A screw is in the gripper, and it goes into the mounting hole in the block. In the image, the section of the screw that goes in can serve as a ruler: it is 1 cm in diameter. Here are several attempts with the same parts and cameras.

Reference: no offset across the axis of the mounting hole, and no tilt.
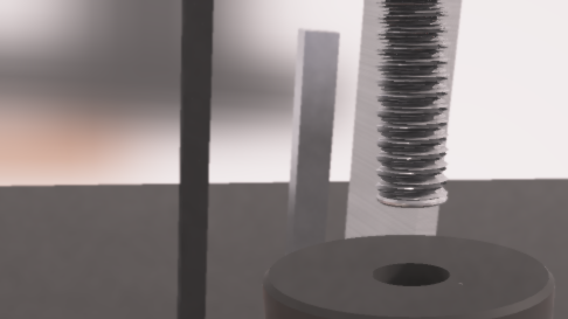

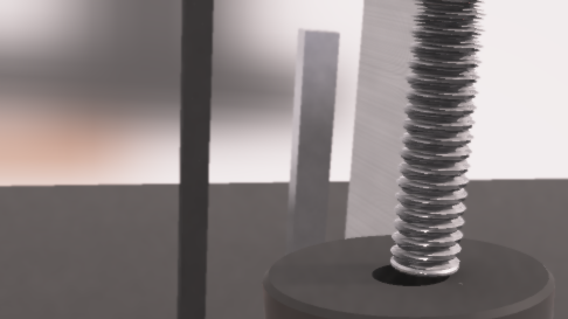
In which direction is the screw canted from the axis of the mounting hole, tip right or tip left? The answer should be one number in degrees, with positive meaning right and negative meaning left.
-5
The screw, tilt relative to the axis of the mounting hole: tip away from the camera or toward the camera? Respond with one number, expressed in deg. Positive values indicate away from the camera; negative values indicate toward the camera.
+2
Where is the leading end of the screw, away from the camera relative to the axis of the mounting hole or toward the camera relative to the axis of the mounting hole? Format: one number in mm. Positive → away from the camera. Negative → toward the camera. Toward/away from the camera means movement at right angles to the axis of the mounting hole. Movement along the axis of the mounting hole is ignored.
+1.0
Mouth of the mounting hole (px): (410, 274)
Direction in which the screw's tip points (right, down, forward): [-0.09, 0.93, 0.35]

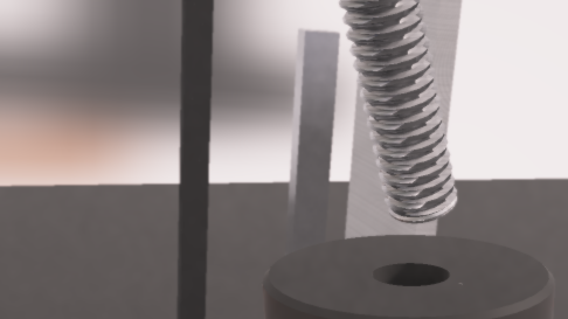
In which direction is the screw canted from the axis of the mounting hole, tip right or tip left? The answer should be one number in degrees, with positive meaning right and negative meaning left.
+11
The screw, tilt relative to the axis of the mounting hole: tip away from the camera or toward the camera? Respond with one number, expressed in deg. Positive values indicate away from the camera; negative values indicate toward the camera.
+19
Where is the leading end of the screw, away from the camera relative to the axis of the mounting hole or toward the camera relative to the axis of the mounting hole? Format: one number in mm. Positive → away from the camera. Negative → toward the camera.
+1.1
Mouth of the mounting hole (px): (410, 274)
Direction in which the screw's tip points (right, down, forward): [0.18, 0.78, 0.59]

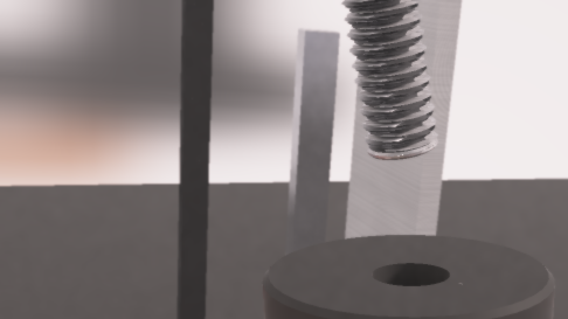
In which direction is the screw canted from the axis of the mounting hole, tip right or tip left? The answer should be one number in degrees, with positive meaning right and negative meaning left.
+8
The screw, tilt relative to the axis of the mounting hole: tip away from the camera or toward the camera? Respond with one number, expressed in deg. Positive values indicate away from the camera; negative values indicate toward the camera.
+8
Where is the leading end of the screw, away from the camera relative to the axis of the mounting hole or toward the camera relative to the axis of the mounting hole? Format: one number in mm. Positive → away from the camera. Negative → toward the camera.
+0.7
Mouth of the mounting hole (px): (410, 274)
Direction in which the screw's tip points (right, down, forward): [0.14, 0.88, 0.45]

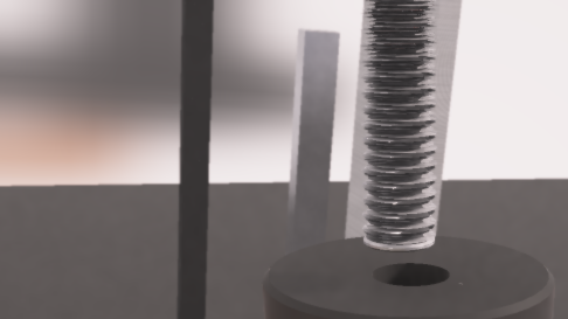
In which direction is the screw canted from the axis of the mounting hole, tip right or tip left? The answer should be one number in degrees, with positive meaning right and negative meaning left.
0
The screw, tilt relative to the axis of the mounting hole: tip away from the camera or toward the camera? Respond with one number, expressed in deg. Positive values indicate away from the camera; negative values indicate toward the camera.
0
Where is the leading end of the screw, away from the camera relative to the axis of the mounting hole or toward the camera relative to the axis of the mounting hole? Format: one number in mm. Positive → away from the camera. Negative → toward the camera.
-3.4
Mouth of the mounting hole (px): (410, 274)
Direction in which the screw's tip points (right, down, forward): [-0.01, 0.95, 0.32]

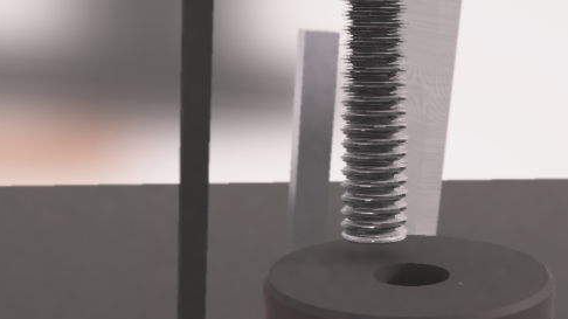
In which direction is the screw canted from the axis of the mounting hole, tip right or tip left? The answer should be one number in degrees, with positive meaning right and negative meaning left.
0
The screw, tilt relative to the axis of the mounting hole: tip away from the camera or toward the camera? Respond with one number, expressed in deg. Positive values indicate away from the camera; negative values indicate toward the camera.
-2
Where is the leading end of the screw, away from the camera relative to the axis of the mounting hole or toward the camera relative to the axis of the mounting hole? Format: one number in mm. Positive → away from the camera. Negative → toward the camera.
+9.3
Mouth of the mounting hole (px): (410, 274)
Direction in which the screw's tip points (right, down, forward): [-0.01, 0.96, 0.29]

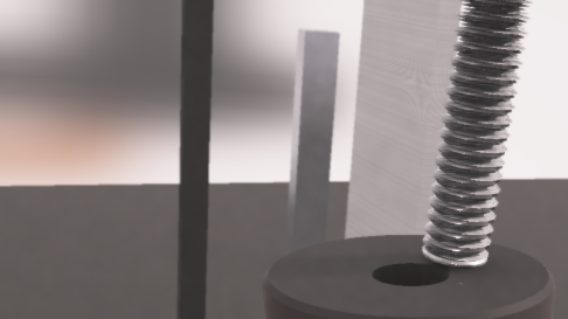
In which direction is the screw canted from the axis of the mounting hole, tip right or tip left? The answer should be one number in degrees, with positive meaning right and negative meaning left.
-7
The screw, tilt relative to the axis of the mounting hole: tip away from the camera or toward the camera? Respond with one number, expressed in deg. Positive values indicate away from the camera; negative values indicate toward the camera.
+3
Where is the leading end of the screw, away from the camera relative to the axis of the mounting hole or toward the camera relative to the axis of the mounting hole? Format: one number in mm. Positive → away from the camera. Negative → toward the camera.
+6.2
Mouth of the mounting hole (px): (410, 274)
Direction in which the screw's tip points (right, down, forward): [-0.13, 0.92, 0.37]
